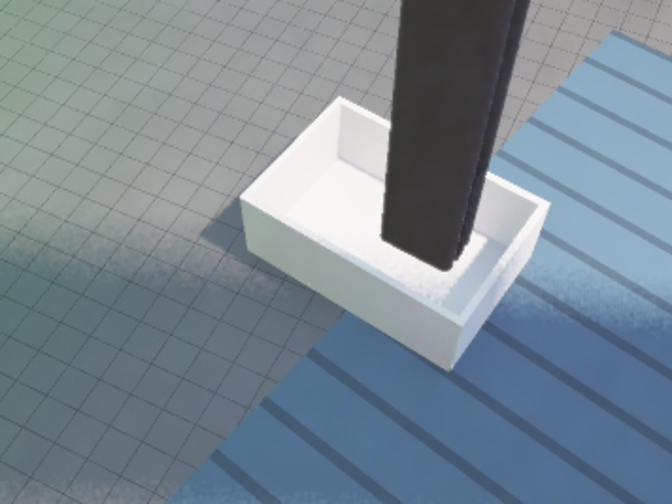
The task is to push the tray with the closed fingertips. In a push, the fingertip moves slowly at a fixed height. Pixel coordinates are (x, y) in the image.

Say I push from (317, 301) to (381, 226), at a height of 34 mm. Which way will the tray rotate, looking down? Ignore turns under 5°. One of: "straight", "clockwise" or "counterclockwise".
straight
